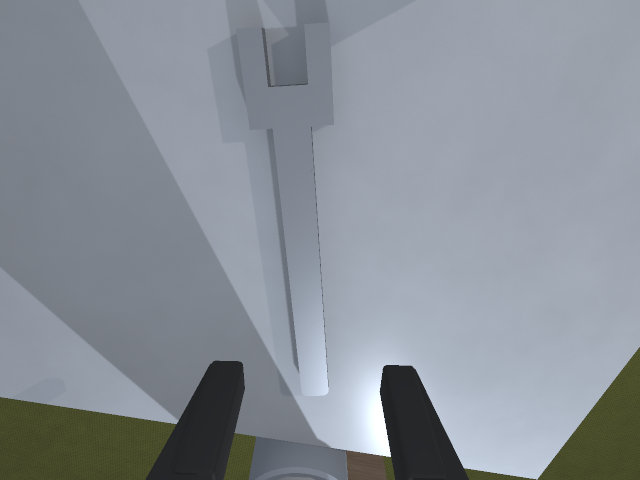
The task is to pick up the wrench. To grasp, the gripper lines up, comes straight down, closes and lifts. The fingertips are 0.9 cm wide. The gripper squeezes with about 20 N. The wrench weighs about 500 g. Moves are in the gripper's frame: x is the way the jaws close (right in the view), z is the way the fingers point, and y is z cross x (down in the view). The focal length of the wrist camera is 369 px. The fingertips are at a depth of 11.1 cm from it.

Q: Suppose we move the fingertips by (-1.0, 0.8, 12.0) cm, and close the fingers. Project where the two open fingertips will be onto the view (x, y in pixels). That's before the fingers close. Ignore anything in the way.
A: (266, 233) and (334, 235)

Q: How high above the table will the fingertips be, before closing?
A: 0.8 cm

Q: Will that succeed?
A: Yes

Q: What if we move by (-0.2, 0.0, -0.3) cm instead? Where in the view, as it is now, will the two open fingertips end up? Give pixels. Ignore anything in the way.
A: (234, 384) and (375, 387)

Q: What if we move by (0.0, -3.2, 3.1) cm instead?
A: (254, 235) and (375, 239)

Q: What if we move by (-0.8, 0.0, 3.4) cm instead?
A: (240, 307) and (347, 310)
